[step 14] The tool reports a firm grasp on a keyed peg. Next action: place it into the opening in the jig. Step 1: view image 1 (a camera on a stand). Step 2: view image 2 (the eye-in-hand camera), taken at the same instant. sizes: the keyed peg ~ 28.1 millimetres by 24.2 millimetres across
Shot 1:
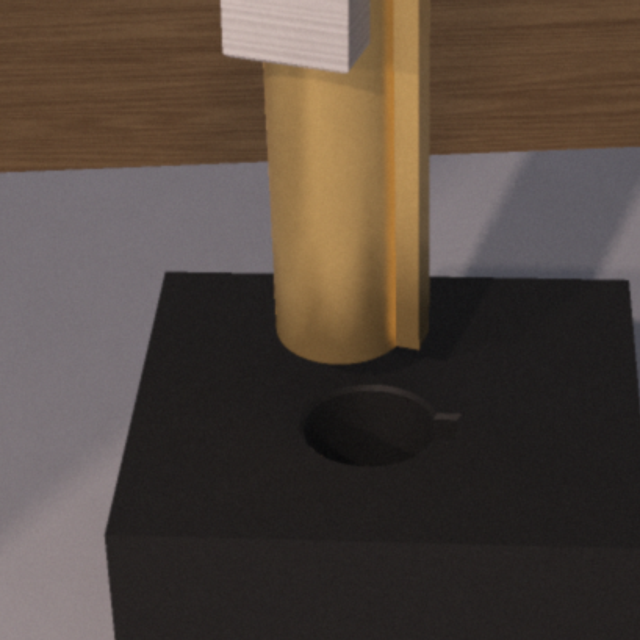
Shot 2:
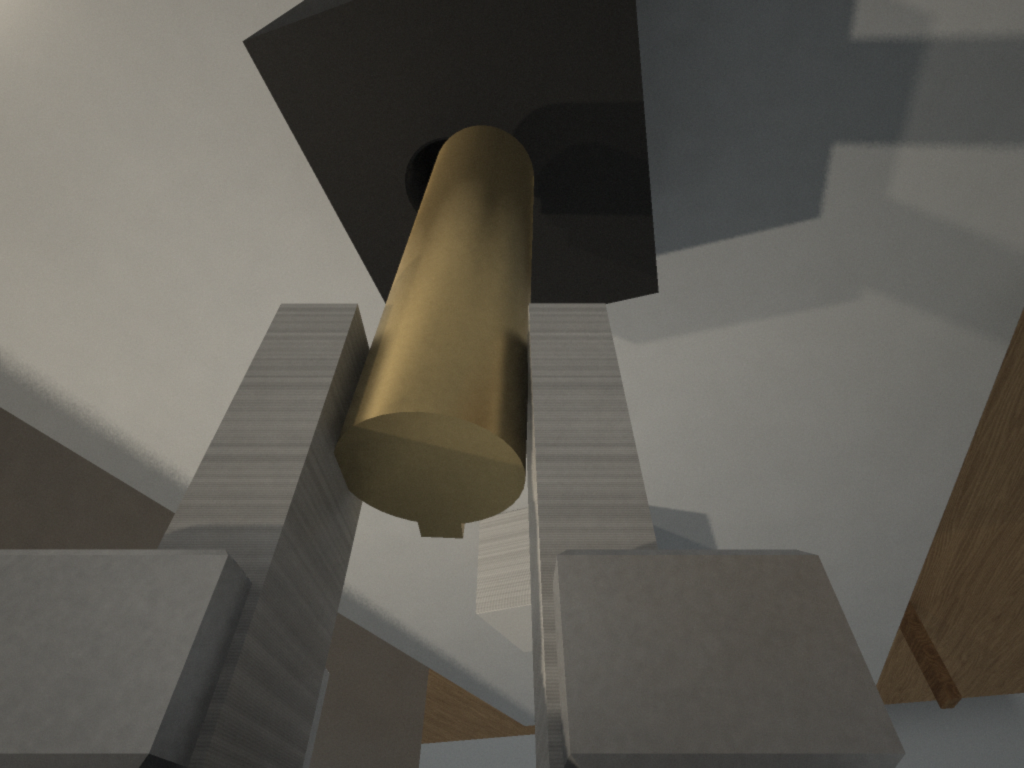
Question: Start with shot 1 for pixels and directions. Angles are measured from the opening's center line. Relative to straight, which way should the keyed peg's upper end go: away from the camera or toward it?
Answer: Its upper end should go away from the camera.
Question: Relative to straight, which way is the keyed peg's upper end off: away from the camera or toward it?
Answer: Its upper end is off toward the camera.
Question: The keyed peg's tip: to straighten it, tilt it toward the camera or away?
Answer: Toward, by 2°.
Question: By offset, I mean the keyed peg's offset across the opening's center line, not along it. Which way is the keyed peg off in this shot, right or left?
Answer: It's off to the left.
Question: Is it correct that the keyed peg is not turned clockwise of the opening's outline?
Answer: No
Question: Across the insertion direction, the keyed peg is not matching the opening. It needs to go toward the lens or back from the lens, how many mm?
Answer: Toward the lens, 12 mm.
